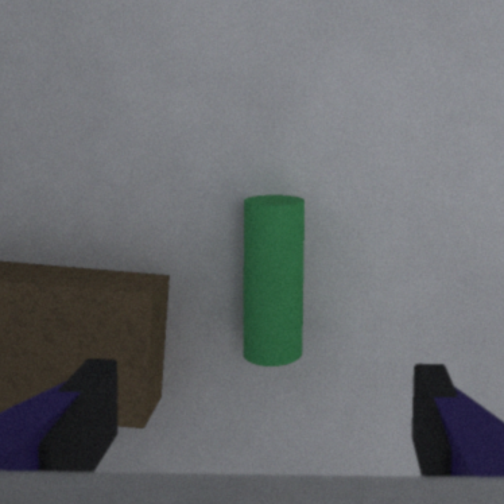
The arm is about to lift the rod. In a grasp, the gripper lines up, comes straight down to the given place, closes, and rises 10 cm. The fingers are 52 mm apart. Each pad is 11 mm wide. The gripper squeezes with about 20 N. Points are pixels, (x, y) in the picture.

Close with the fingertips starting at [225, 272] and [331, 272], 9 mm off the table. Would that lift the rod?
Yes.
